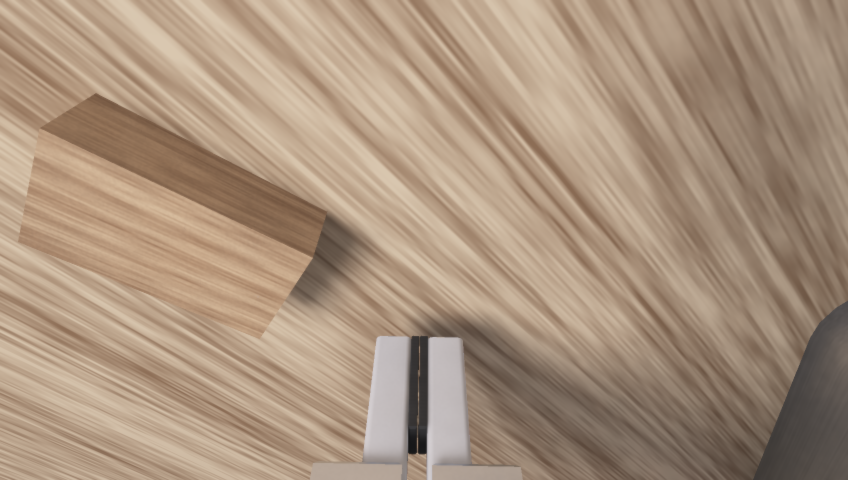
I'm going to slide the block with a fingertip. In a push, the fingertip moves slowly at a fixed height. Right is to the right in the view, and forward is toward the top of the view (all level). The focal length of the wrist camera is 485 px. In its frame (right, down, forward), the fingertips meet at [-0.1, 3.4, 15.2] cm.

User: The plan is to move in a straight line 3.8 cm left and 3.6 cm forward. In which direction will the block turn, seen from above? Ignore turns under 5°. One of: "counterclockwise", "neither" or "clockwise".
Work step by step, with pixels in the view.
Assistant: The push goes from [419, 348] to [277, 257].
In the view, it goes mostly left.
The center of mass is at [184, 225]. Projected to the push's height, it's at [174, 239].
The push's line passes above the center of mass.
Pushing left, above the center of mass, turns it counterclockwise.
Answer: counterclockwise

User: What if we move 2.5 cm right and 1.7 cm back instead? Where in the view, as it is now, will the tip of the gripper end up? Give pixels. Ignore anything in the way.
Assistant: [494, 383]

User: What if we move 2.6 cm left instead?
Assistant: [335, 348]
